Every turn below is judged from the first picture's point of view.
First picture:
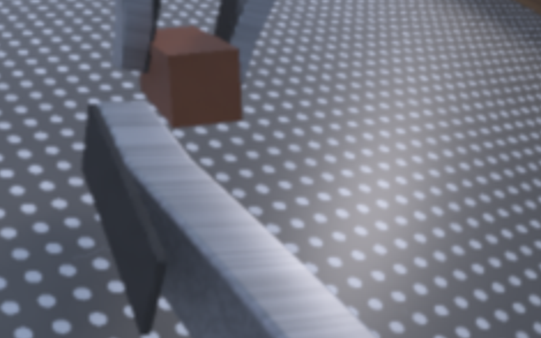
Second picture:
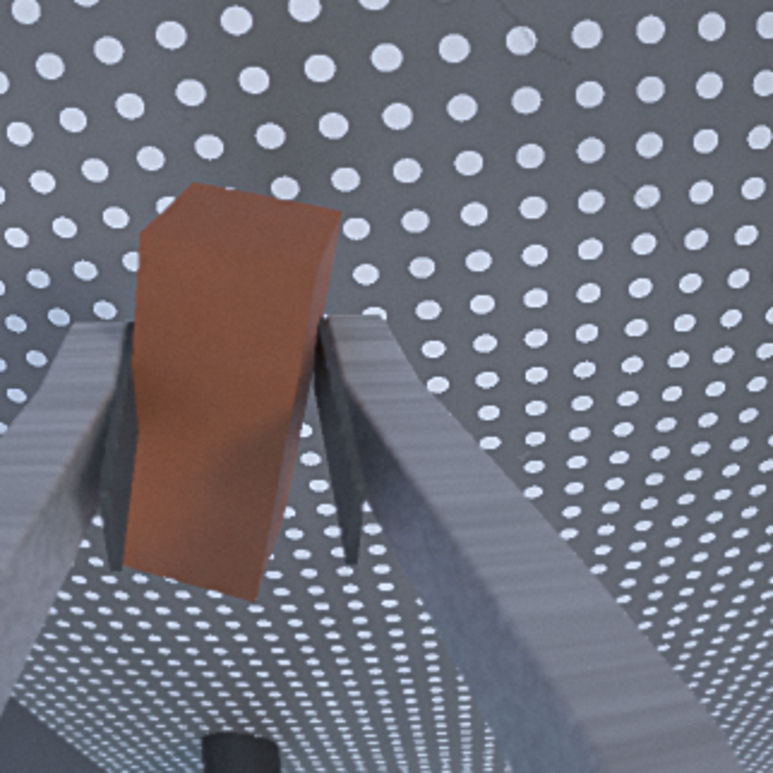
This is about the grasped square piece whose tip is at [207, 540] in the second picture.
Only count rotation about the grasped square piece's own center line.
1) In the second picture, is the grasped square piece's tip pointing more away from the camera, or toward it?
Away
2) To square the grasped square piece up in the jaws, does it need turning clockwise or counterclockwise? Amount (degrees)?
Clockwise, 16 deg
